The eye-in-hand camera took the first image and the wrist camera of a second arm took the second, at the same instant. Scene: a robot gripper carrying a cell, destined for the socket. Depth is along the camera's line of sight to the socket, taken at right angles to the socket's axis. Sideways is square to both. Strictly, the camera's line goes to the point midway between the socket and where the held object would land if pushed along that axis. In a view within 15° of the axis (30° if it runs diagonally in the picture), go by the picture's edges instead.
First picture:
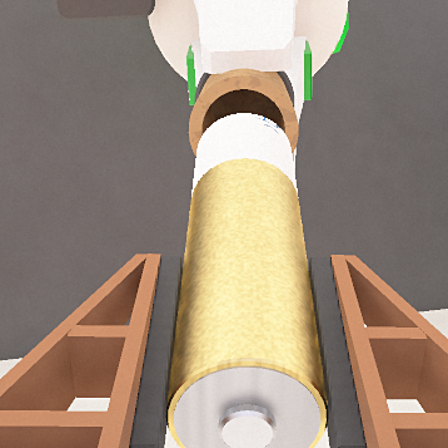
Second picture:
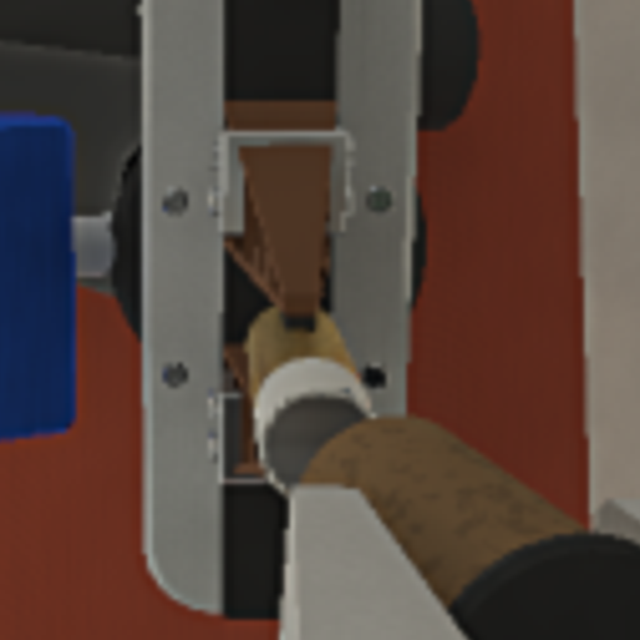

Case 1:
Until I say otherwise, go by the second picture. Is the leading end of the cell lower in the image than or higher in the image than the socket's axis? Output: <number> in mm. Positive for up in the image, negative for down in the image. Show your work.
Tip at (321, 447), socket at (387, 507)
Gap along the axis ≈ 19.6 mm
Pushed straight in, it lands at (387, 509)
Its miss has a component of 1.5 px down in the image
Scale that way ≈ 9.91 px/mm
Offset = 1.5 / 9.91 = 0.2 mm
So: -0.2
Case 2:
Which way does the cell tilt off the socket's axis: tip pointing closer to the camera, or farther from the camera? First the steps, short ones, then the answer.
Tip at (321, 447)
50 mm back along its center line: (293, 346)
If it were straight, that would be at (210, 343)
The difference has a component of 57.5 px farther from the camera
At about 6.03 px/mm, that's 57.5 / 6.03 = 9.5 mm
Its back end leans asin(9.5 / 50) = 11° that way, so its tip points closer to the camera
So: closer
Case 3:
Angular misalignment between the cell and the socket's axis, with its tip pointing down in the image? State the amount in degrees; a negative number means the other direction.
10
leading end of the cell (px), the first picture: (244, 155)
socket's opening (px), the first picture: (243, 130)
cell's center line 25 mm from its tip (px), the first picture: (245, 253)
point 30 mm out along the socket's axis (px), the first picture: (241, 172)
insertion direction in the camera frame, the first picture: [0.02, -0.24, 0.97]
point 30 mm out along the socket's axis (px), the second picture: (292, 418)
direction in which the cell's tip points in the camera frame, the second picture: [-0.11, 0.22, -0.97]
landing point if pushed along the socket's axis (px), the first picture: (244, 131)
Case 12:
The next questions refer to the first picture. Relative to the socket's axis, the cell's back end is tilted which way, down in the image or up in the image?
down
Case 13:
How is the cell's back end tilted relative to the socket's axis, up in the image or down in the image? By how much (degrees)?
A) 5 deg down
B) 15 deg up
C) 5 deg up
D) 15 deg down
D
